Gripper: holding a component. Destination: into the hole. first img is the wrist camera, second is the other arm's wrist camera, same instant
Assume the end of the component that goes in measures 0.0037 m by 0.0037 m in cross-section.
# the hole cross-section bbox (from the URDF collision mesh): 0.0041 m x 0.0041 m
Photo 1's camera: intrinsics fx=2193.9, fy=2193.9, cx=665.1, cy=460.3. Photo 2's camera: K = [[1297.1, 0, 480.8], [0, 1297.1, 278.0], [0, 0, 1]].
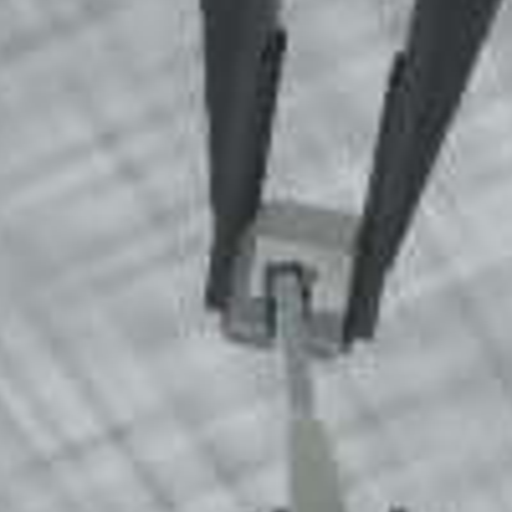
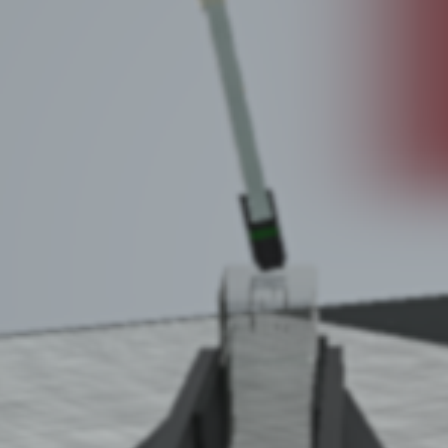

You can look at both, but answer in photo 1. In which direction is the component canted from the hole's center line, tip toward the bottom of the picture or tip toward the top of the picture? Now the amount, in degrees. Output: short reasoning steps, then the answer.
Tip at [282, 274]
30 mm back along its center line: [303, 440]
If it were straight, that would be at [248, 343]
The difference has a component of 103.1 px toward the bottom of the picture
At about 11.7 px/mm, that's 103.1 / 11.7 = 8.8 mm
Its rear end leans asin(8.8 / 30) = 17° that way, so its tip points toward the top of the picture
Answer: 17° up

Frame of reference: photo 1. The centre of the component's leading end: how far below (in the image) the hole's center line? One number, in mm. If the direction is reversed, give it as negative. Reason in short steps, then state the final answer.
Tip at [282, 274], hole at [287, 298]
Gap along the axis ≈ 2.7 mm
Pushed straight in, it lands at [284, 269]
Its miss has a component of 29.7 px toward the top of the picture
Scale that way ≈ 10.2 px/mm
Offset = 29.7 / 10.2 = 2.9 mm
Answer: -2.9

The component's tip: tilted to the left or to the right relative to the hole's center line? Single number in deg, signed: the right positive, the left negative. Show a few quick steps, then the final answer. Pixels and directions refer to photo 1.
Tip at [282, 274]
30 mm back along its center line: [303, 440]
If it were straight, that would be at [248, 343]
The difference has a component of 47.7 px to the right
At about 12.16 px/mm, that's 47.7 / 12.16 = 3.9 mm
Its rear end leans asin(3.9 / 30) = 7° that way, so its tip points to the left
Answer: -7
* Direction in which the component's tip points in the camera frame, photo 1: [-0.20, -0.54, 0.82]
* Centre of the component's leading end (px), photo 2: [271, 269]
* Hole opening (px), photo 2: [267, 282]
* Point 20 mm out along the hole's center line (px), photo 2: [260, 117]
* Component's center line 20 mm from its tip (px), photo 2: [233, 97]
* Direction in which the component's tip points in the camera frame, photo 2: [0.19, 0.97, 0.15]
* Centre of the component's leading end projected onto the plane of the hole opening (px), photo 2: [272, 291]

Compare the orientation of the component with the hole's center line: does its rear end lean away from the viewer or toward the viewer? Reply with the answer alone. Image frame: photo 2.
Away

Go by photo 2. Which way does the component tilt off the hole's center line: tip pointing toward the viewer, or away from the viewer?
Toward

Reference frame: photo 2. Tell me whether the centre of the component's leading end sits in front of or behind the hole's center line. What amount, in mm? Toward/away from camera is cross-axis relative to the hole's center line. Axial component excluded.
2.9 mm in front

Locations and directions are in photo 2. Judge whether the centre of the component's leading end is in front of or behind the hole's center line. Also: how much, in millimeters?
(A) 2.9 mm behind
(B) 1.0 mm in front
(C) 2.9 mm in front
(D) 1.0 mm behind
C
